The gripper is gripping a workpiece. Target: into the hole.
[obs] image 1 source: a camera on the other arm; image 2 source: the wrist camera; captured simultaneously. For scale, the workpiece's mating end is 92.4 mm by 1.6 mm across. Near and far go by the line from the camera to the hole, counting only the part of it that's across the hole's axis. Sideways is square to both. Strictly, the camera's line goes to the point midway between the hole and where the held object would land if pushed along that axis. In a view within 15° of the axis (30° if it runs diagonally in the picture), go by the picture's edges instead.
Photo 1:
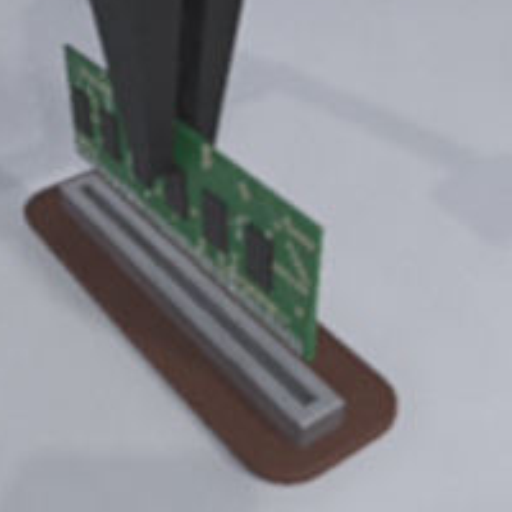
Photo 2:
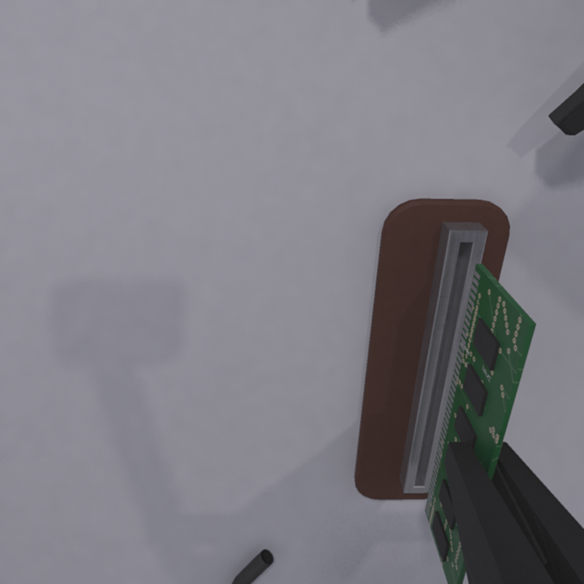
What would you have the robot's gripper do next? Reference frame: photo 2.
It's lined up and straight, so guide it straight in.
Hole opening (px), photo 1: [178, 275]
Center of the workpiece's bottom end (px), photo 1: [174, 238]
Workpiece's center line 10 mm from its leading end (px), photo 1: [172, 201]
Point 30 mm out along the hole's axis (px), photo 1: [171, 162]
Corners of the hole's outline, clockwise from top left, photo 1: [77, 186], [89, 182], [317, 396], [303, 404]
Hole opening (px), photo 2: [440, 381]
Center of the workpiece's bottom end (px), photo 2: [449, 403]
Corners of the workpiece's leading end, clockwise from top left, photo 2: [474, 271], [480, 271], [430, 505], [425, 505]
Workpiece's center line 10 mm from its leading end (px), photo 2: [460, 426]
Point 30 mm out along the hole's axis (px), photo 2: [473, 451]
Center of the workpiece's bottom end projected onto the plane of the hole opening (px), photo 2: [439, 382]
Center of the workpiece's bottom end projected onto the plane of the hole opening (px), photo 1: [176, 273]

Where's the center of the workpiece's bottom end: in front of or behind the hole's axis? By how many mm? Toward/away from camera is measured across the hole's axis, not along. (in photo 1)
0.6 mm behind

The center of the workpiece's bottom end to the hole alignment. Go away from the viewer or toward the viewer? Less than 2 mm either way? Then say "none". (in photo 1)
none

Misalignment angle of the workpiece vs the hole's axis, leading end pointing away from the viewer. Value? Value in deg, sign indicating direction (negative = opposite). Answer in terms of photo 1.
0.0
